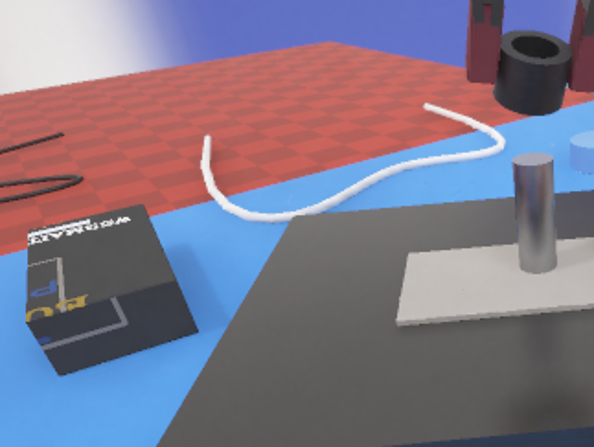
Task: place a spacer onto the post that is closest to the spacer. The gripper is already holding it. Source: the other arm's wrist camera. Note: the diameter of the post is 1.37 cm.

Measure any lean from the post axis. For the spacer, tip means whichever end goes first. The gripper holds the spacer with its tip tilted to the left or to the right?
The tip is tilted to the left.
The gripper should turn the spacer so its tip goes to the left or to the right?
So the tip goes to the right.
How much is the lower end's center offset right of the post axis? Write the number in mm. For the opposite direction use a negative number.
-0.5
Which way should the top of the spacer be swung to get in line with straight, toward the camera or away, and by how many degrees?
Away from the camera, 15°
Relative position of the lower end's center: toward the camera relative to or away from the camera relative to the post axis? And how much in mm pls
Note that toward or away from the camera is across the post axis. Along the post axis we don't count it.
Away, 2.3 mm
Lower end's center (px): (527, 98)
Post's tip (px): (532, 158)
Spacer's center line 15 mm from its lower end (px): (535, 49)
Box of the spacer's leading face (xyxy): [493, 80, 562, 116]
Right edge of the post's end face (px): (553, 157)
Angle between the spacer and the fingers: 0°
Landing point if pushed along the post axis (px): (531, 156)
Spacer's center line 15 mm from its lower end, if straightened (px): (525, 45)
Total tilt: 19°
